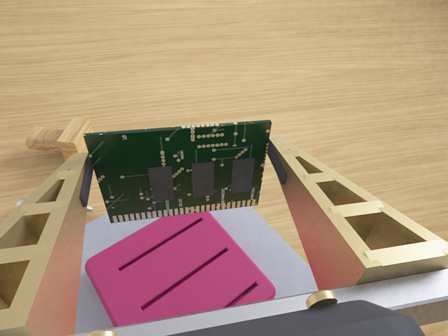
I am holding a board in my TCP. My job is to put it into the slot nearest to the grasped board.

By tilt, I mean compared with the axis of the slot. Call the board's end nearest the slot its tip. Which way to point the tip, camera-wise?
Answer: Away from the camera.

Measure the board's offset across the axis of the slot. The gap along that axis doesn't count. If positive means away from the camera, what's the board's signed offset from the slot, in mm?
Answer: -4 mm

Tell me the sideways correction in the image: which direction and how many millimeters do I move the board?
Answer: Left, 2 mm

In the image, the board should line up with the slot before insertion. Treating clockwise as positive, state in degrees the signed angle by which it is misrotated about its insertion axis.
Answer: +27°

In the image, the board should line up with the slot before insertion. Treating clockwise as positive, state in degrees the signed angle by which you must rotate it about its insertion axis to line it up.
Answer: -27°
